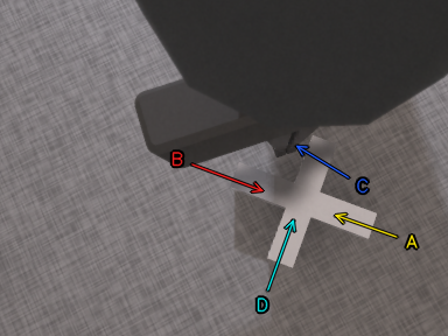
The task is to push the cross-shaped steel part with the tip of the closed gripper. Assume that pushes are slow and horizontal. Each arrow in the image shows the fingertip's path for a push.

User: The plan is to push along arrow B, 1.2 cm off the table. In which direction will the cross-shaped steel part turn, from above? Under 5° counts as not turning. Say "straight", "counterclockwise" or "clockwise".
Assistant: straight
